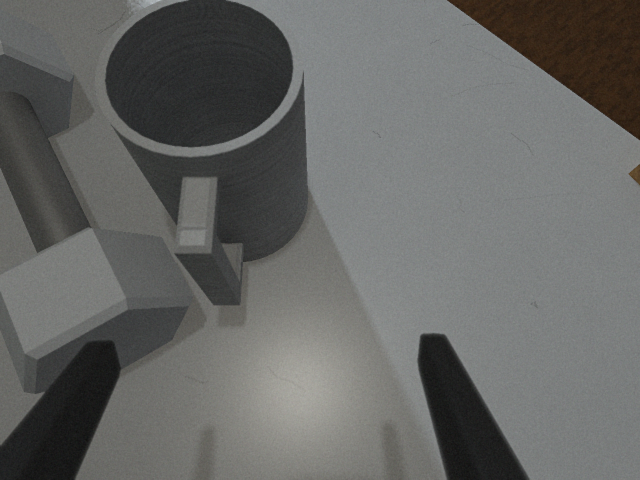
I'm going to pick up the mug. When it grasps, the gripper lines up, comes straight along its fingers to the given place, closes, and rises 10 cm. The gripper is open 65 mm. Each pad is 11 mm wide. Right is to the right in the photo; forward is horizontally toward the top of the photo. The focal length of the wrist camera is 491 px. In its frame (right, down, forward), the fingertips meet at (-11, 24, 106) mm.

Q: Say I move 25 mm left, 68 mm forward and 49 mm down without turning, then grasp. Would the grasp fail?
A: No

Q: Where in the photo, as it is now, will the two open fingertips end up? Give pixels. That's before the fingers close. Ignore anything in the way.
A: (128, 186) and (309, 183)

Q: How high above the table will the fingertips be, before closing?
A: 78 mm
